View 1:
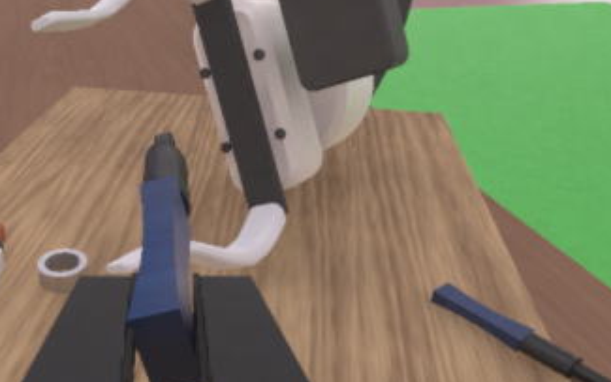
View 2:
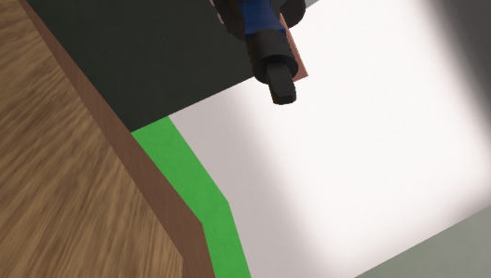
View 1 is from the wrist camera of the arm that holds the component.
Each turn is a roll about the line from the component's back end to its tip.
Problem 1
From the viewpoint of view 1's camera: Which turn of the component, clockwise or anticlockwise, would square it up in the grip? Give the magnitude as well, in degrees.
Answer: 16 degrees clockwise

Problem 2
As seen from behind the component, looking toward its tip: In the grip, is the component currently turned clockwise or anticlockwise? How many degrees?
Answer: 16 degrees anticlockwise

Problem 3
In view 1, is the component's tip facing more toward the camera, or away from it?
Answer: away
